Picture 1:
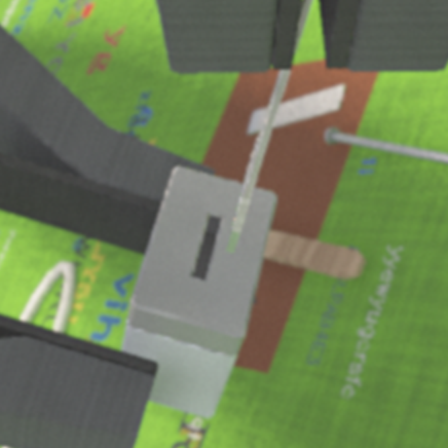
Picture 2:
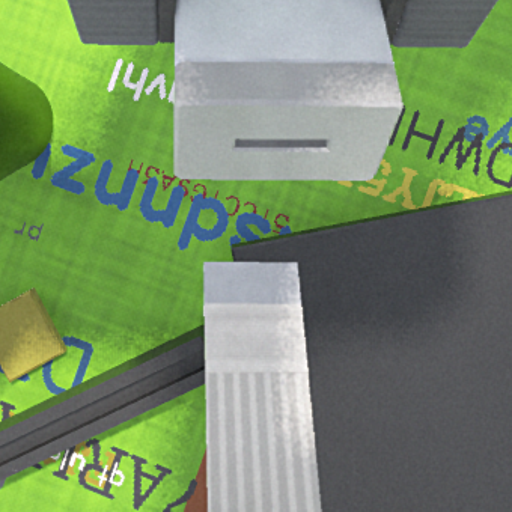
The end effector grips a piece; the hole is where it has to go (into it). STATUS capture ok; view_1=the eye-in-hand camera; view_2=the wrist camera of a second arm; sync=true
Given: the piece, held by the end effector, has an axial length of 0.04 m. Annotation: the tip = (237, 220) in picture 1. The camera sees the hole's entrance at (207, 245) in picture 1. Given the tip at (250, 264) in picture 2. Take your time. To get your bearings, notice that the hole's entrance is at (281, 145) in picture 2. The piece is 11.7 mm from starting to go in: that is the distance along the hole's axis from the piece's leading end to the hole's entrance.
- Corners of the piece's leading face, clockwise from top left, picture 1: (242, 188), (249, 191), (233, 253), (225, 251)
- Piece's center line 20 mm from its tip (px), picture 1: (275, 100)
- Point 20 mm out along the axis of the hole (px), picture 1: (237, 143)
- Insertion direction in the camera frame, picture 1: [-0.13, 0.60, 0.79]
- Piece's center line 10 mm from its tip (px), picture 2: (256, 373)
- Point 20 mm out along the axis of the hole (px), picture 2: (300, 343)
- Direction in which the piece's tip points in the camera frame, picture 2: [0.00, -0.80, 0.61]
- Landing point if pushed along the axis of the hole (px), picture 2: (244, 158)
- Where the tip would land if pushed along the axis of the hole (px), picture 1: (220, 275)
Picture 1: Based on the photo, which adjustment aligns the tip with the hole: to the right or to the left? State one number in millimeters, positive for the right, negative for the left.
-2.5
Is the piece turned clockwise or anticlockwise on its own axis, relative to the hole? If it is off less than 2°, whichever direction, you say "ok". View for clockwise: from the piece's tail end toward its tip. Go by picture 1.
ok
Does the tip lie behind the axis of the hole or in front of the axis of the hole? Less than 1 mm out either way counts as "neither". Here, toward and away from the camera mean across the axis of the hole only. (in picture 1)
In front
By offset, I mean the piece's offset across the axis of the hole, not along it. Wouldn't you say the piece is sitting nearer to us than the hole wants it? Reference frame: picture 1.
Yes
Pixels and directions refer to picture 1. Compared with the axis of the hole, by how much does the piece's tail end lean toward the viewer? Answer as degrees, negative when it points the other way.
0.0
